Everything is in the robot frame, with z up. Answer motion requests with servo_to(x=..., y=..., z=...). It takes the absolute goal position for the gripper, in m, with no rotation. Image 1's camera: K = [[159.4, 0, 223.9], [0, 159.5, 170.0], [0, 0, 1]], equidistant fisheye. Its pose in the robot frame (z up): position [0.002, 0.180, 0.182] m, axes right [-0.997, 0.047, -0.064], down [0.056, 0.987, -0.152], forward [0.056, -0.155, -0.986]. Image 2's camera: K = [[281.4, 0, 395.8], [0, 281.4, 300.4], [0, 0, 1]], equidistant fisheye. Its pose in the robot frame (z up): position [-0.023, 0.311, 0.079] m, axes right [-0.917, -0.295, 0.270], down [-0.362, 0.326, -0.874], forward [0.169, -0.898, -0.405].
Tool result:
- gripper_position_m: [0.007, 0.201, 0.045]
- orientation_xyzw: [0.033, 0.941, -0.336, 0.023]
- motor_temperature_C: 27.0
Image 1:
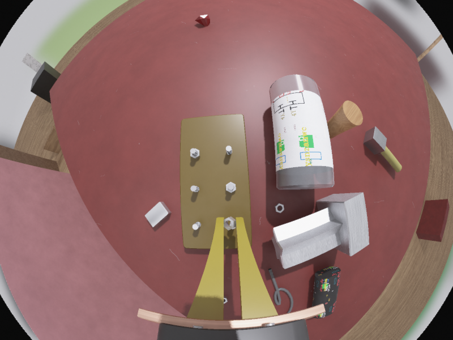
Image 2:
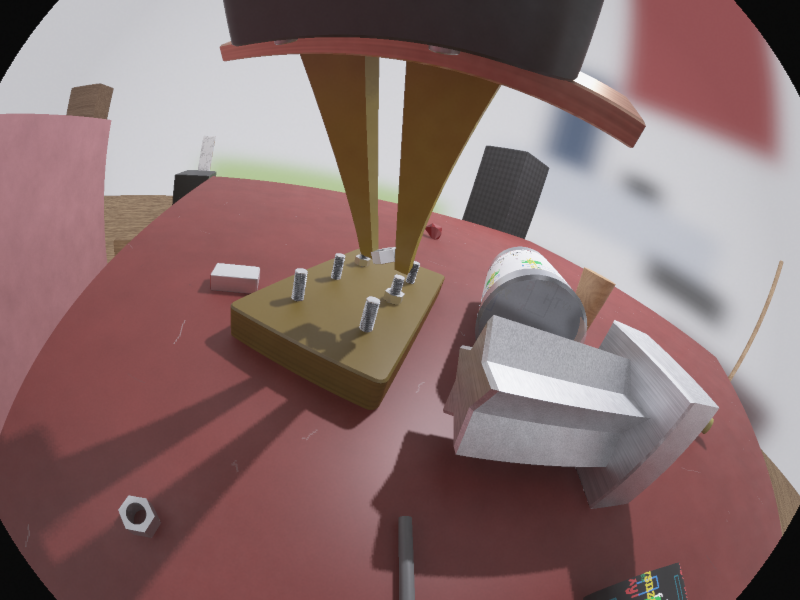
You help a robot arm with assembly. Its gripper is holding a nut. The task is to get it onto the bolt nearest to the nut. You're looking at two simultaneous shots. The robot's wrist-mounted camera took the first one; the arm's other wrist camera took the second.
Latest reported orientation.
[0.033, 0.941, -0.336, 0.023]
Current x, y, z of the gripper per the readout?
[0.007, 0.201, 0.045]
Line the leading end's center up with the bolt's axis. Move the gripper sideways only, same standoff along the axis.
servo_to(x=0.006, y=0.207, z=0.045)
